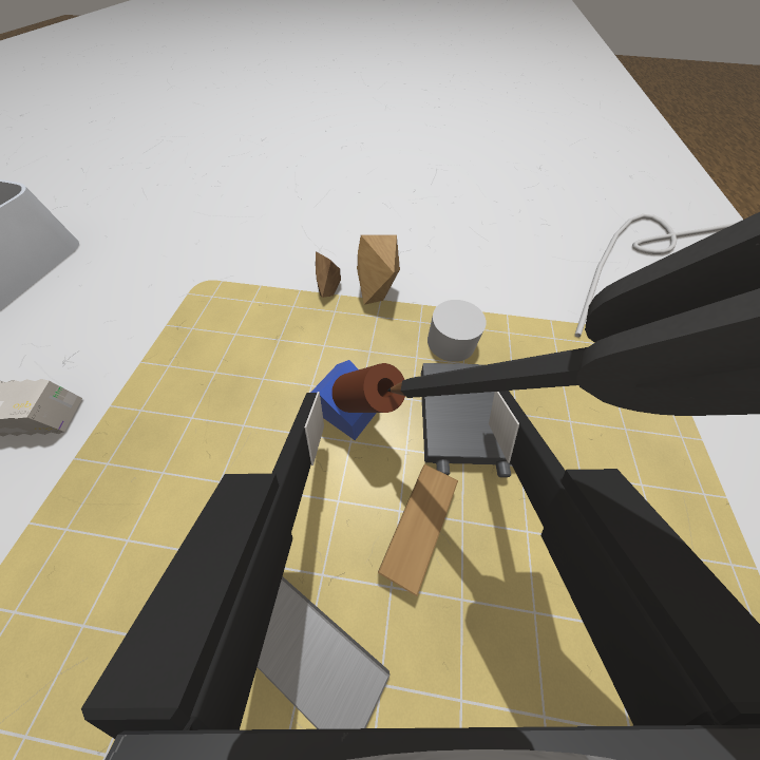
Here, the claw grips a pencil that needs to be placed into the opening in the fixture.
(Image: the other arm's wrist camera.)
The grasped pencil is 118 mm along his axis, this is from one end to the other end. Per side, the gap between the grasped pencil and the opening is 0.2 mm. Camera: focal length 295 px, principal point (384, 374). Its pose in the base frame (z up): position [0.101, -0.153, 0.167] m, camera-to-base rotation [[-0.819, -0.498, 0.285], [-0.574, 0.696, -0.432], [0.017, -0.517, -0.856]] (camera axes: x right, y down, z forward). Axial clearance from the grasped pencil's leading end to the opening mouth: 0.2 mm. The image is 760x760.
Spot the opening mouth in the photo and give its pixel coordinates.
(385, 387)
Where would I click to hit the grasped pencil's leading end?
(388, 390)
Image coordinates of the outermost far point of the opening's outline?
(394, 386)
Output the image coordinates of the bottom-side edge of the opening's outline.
(387, 397)
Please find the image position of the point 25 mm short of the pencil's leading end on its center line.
(425, 385)
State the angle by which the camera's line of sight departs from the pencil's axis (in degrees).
31 degrees
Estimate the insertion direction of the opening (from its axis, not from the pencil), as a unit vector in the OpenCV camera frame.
[-0.51, 0.11, 0.85]
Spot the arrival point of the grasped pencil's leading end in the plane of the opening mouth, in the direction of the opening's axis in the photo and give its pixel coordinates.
(387, 390)
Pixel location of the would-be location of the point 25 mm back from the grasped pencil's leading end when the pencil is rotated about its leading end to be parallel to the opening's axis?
(425, 385)
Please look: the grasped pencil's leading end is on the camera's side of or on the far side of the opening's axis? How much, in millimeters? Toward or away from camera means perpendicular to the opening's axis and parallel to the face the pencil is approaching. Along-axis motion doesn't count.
far side, 1 mm
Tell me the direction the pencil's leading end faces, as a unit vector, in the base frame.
[0.60, 0.00, -0.80]
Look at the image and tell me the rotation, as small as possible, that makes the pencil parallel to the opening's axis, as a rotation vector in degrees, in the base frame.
[0, 0, 0]
